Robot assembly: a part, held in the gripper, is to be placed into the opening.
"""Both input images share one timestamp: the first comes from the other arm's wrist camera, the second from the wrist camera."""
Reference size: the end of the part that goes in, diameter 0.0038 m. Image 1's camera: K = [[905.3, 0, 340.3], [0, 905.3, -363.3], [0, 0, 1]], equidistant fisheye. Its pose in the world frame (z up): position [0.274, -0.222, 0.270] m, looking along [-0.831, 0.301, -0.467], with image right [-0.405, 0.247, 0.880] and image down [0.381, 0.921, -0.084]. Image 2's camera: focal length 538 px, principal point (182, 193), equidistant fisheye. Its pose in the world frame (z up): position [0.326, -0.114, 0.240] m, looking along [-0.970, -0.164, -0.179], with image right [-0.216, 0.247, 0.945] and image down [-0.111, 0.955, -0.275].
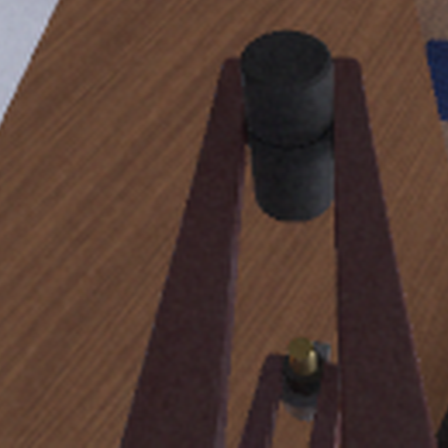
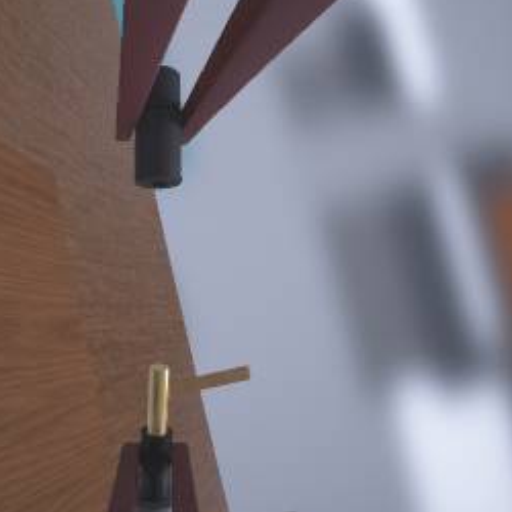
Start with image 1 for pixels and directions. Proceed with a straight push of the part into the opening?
No. Tilt the part's back end 15 deg toward the viewer, pivoting on its tip. Shift the part 0.0008 m to the right and 0.0034 m away from the viewer. Then slide it straight in.
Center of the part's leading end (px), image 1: (300, 348)
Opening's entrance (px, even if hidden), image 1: (294, 194)
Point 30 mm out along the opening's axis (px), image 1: (303, 311)
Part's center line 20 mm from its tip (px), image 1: (304, 372)
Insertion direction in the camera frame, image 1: [-0.01, -0.95, -0.31]
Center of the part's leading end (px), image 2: (159, 367)
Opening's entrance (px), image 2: (157, 184)
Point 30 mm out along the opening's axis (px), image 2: (159, 337)
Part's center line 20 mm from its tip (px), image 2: (155, 460)
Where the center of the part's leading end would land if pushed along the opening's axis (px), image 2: (158, 179)
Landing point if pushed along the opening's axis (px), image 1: (289, 216)

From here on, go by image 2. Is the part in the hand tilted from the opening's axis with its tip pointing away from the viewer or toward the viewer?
Toward

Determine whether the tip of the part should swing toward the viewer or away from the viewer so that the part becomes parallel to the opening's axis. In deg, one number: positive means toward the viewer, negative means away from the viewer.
-15
